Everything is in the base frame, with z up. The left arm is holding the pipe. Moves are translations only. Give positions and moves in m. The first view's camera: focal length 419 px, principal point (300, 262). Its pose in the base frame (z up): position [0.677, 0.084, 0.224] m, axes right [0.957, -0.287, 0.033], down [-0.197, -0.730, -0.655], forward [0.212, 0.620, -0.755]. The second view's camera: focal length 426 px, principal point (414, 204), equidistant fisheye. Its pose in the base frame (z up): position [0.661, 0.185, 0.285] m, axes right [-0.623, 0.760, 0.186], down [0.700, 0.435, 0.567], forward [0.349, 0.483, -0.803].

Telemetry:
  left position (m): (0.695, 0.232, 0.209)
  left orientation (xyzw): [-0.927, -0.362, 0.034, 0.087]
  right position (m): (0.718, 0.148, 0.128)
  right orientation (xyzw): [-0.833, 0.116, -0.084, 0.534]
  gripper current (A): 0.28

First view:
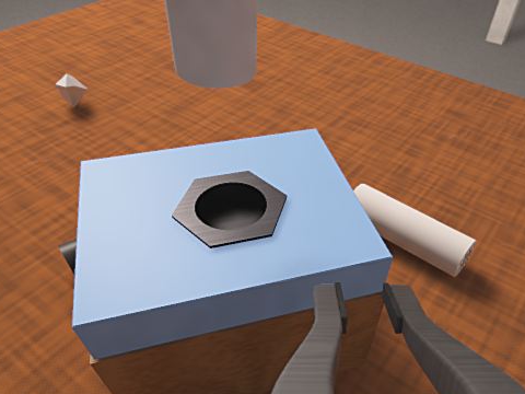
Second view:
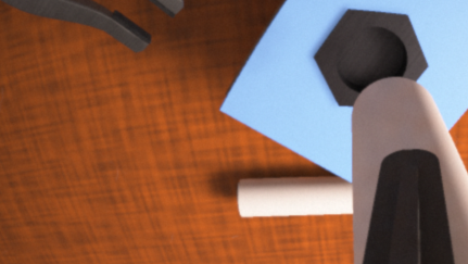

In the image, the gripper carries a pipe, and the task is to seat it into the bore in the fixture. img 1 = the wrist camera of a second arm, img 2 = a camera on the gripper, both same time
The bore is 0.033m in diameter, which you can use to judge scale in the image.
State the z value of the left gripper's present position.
0.209 m
